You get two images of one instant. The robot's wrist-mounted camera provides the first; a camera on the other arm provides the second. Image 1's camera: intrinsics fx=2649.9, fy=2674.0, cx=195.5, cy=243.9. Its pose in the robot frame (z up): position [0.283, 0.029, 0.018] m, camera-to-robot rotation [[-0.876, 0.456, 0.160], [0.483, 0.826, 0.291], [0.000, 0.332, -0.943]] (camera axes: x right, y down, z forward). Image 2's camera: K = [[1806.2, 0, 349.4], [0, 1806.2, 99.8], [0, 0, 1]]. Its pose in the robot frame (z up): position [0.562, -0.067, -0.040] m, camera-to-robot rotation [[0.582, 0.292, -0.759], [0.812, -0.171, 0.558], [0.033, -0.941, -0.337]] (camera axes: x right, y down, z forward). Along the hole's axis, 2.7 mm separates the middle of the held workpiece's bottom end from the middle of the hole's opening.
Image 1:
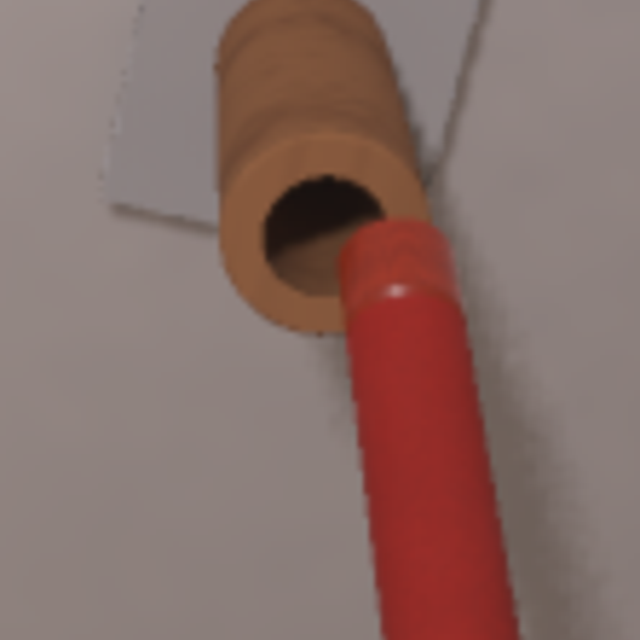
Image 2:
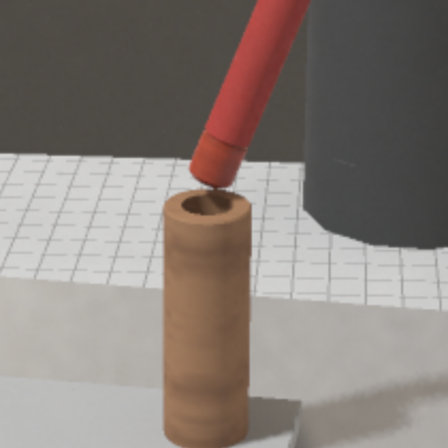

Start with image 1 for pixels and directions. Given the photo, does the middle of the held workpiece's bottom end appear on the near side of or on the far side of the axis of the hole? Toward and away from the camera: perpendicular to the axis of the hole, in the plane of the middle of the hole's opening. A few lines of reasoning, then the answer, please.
Image 1: leading end at [394, 253], hole at [325, 237]
Image 2: leading end at [208, 180], hole at [207, 204]
Let g be the gap along the axis, d the offset away from image 1's camera, and s the offset to the right in image 1
s ≈ 4.8 mm
In image 1 it looks 1.9 mm out along the axis: 0.33 g + 0.94 d - 0.03 s = 1.9
In image 2 it looks 4.4 mm out along the axis: 0.92 g + 0.09 d + 0.38 s = 4.4
Solving: g = 2.7 mm, d = 1.2 mm
Final answer: far side

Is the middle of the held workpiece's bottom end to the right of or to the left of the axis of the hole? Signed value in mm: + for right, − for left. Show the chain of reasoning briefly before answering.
Leading end at [394, 253], hole at [325, 237]
Gap along the axis ≈ 2.7 mm
Pushed straight in, it lands at [392, 241]
Its miss has a component of 64.4 px right
Scale that way ≈ 13.51 px/mm
Offset = 64.4 / 13.51 = 4.8 mm
Final answer: +4.8

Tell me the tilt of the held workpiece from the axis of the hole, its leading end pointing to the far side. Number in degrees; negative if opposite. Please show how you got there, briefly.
If it were straight, the held workpiece would be seen about 20° from end-on
It's seen about 42° from end-on
Its back end leans 42 - 20 = 22° to the far side, so its leading end points to the near side
Final answer: -22
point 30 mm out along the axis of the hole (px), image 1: [347, 394]
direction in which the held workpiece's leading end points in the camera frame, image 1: [-0.04, -0.65, 0.76]
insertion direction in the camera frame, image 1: [0.00, -0.33, 0.94]
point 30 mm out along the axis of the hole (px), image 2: [208, 46]
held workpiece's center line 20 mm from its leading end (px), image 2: [249, 82]
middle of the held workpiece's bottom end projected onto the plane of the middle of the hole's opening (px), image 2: [208, 194]

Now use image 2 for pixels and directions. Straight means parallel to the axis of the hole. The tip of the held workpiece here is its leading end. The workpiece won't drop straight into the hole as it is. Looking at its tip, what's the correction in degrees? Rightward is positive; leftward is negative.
+21°

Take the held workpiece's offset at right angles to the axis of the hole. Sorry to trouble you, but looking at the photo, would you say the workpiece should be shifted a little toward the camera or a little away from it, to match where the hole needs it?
toward
